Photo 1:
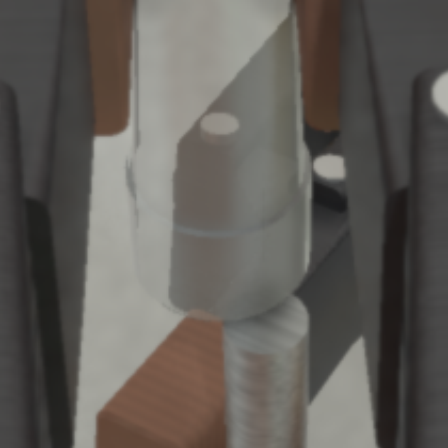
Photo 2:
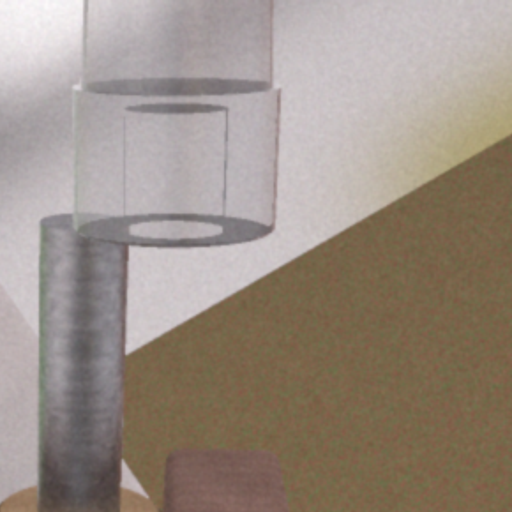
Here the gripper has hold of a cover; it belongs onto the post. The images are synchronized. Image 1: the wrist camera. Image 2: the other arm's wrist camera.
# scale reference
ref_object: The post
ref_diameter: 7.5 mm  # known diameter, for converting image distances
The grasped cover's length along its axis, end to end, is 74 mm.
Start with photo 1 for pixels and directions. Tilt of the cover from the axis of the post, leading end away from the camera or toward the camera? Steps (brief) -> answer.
If it were straight, the cover would be seen about 43° from end-on
It's seen about 41° from end-on
Its back end leans 43 - 41 = 2° toward the camera, so its leading end points away from the camera
Answer: away
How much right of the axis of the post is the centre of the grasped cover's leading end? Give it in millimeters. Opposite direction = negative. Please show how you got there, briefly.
Leading end at (220, 251), post at (265, 320)
Gap along the axis ≈ 0.5 mm
Pushed straight on, it lands at (220, 255)
Its miss has a component of 43.9 px left
Scale that way ≈ 11.24 px/mm
Offset = 43.9 / 11.24 = 3.9 mm
Answer: -3.9
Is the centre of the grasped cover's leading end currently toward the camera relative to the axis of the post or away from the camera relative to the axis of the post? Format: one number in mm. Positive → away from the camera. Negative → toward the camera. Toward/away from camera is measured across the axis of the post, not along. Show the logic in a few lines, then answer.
Photo 1: leading end at (220, 251), post at (265, 320)
Photo 2: leading end at (173, 229), post at (84, 222)
Let g be the gap along the axis, d the offset away from photo 1's camera, and s the offset to the right in photo 1
s ≈ -3.9 mm
In photo 1 it looks 6.0 mm out along the axis: 0.66 g + 0.75 d + 0.01 s = 6.0
In photo 2 it looks -0.5 mm out along the axis: 0.98 g - 0.18 d - 0.1 s = -0.5
Solving: g = 0.5 mm, d = 7.6 mm
Answer: 7.6
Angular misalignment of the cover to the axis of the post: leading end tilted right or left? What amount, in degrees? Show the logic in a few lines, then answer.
Leading end at (220, 251)
20 mm back along its center line: (216, 92)
If it were straight, that would be at (215, 85)
The difference has a component of 0.8 px right
At about 11.87 px/mm, that's 0.8 / 11.87 = 0.1 mm
Its back end leans asin(0.1 / 20) = 0° that way
Answer: 0°
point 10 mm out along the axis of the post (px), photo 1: (264, 239)
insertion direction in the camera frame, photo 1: [0.03, 0.83, 0.56]
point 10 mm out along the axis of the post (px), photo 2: (87, 98)
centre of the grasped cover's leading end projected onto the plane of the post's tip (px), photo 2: (173, 235)
